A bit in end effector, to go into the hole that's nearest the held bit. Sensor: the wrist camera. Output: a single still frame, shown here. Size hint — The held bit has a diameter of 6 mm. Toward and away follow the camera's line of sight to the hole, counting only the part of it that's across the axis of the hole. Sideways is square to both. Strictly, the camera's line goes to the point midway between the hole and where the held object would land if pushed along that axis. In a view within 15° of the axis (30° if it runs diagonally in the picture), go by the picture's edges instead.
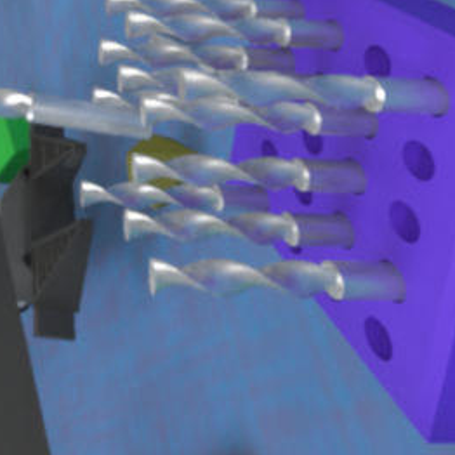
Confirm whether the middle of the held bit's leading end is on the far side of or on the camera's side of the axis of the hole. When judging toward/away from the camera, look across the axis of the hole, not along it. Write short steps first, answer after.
Leading end at (149, 125), hole at (312, 139)
Gap along the axis ≈ 37.8 mm
Pushed straight in, it lands at (313, 131)
Its miss has a component of 2.8 px towards the camera
Scale that way ≈ 3.01 px/mm
Offset = 2.8 / 3.01 = 0.9 mm
So: camera's side
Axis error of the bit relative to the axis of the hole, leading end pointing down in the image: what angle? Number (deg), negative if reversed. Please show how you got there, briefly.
Leading end at (149, 125)
30 mm back along its center line: (16, 104)
If it were straight, that would be at (14, 119)
The difference has a component of 15.1 px up in the image
At about 5.03 px/mm, that's 15.1 / 5.03 = 3.0 mm
Its rear end leans asin(3.0 / 30) = 6° that way, so its leading end points down in the image
So: 6
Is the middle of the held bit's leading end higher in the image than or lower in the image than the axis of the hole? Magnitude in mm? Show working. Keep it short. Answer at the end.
Leading end at (149, 125), hole at (312, 139)
Gap along the axis ≈ 37.8 mm
Pushed straight in, it lands at (313, 131)
Its miss has a component of 7.6 px up in the image
Scale that way ≈ 4.99 px/mm
Offset = 7.6 / 4.99 = 1.5 mm
So: higher, 1.5 mm
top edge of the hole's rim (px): (309, 122)
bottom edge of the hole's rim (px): (315, 155)
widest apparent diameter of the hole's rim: 34 px
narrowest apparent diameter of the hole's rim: 19 px
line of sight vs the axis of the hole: 55°
